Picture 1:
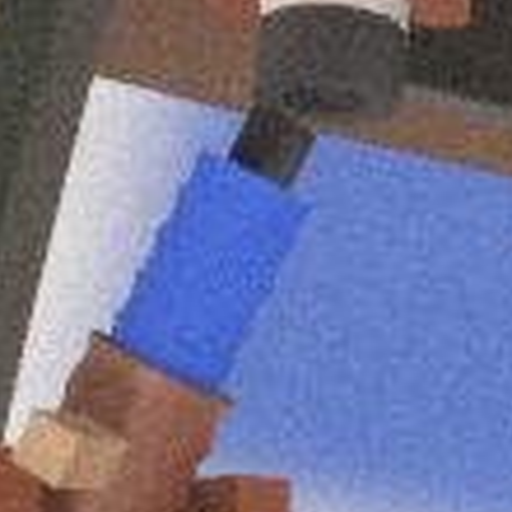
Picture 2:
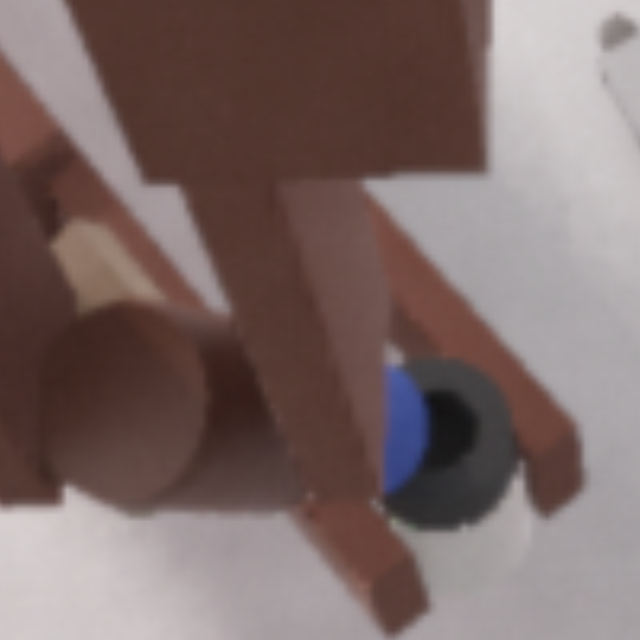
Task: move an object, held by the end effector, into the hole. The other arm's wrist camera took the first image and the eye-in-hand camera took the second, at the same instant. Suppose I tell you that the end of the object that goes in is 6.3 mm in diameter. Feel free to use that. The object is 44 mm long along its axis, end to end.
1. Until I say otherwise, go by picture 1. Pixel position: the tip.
(286, 119)
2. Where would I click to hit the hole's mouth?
(327, 102)
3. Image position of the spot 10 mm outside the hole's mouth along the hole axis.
(318, 214)
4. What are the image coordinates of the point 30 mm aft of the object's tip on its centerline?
(130, 432)
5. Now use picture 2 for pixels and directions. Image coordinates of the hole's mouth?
(433, 429)
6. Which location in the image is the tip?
(389, 432)
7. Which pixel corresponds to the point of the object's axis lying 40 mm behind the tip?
(148, 405)
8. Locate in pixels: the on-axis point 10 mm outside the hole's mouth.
(420, 380)
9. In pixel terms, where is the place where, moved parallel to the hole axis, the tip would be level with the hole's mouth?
(392, 441)
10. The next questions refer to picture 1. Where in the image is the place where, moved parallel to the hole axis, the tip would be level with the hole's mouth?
(288, 97)
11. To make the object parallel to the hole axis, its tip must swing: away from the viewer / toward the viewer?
away
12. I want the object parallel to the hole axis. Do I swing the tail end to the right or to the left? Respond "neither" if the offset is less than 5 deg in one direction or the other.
right
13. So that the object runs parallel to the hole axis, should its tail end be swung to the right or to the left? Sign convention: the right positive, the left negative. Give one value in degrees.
23
